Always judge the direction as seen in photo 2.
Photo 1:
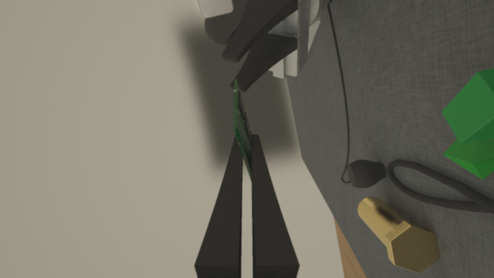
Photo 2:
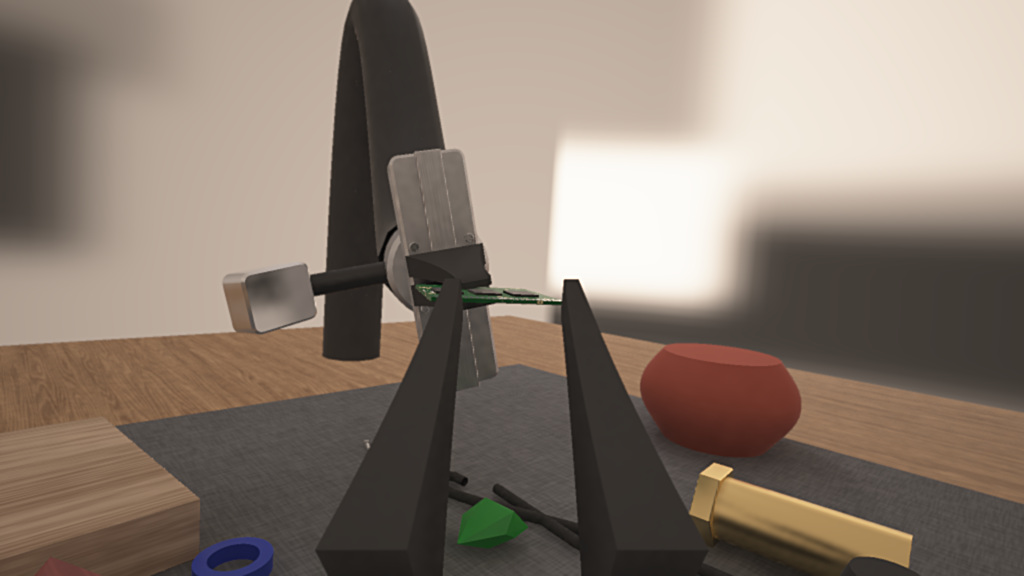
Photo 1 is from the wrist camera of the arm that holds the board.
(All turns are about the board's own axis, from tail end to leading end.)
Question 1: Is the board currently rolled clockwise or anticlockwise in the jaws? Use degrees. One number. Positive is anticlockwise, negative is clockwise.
-13
